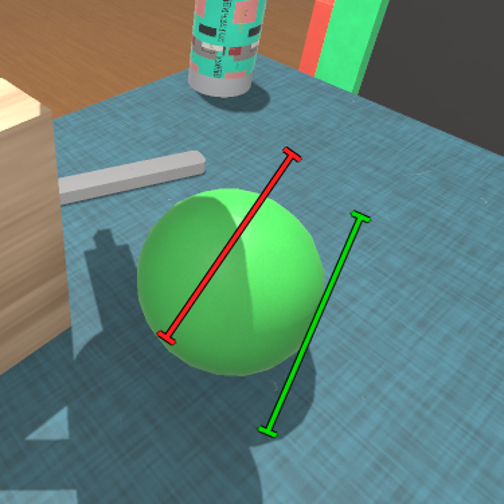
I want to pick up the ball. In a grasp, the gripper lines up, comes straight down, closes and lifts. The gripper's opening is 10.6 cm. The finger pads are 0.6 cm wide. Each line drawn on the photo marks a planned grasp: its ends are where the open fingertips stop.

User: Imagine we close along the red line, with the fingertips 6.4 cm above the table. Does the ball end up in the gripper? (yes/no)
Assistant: no
